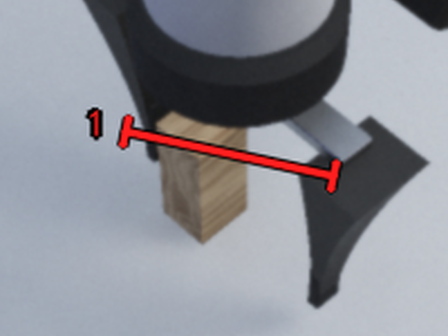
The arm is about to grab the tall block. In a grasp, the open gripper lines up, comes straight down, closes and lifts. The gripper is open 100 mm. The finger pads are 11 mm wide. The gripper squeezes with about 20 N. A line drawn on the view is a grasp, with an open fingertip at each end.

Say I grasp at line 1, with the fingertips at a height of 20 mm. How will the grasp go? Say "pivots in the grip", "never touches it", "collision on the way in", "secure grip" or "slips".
slips
